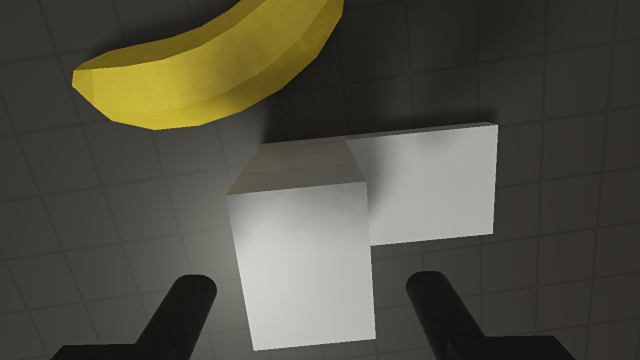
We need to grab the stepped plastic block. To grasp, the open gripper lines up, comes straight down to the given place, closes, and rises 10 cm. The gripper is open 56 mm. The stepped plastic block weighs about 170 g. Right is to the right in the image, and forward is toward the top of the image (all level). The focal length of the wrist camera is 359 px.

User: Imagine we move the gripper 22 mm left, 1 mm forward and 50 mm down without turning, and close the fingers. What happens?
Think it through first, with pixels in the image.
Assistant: Open fingertips: (193, 220) and (324, 218)
Their height above the table: 23 mm
Way in: a finger hits the stepped plastic block at (333, 286).
Answer: A finger hits the stepped plastic block on the way in.
